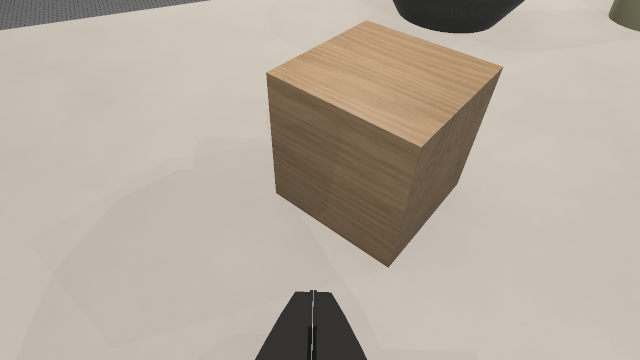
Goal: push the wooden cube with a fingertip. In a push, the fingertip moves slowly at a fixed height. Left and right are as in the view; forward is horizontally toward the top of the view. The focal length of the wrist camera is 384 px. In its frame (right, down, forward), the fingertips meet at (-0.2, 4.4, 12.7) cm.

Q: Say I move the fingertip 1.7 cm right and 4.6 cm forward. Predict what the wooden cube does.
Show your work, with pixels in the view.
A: The push goes from (312, 313) to (355, 209).
In the view, it goes mostly up.
The center of mass is at (376, 137). Projected to the push's height, it's at (370, 175).
The push's line passes through the center of mass.
Pushing up, through the center of mass, slides it with almost no turn.
Answer: It slides along with almost no turn.
